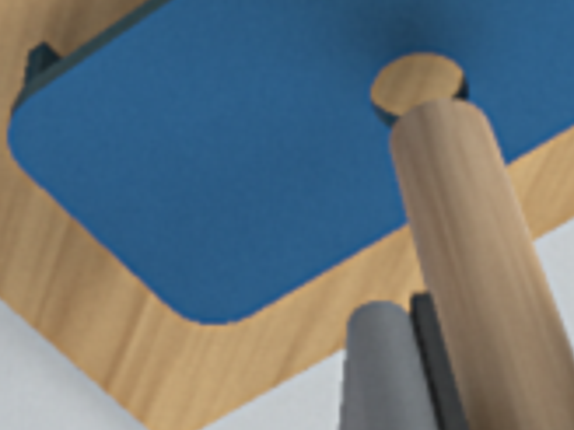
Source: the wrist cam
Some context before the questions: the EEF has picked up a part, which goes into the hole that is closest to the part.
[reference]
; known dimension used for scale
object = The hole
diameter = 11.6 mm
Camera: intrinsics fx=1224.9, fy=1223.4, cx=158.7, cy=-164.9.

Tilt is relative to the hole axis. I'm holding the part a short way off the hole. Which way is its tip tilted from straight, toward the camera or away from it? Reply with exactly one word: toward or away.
toward
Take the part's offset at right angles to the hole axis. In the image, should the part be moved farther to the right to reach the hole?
No
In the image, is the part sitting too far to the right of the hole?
Yes
